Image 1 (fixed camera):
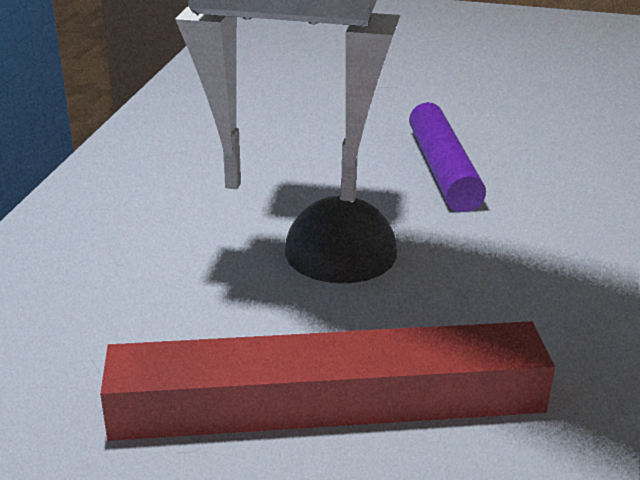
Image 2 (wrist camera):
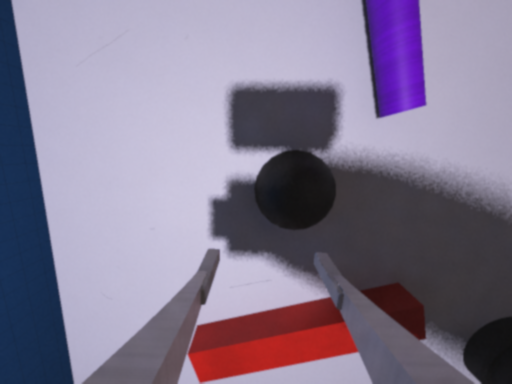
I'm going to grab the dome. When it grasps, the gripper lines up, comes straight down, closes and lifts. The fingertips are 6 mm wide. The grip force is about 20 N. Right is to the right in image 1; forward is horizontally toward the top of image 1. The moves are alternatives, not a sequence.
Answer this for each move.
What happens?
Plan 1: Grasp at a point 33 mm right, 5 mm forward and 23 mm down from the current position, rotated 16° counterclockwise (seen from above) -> The fingers miss it, and close on air.
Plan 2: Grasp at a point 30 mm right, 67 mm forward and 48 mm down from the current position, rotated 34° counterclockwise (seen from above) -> A finger catches its edge, and pushes it aside.
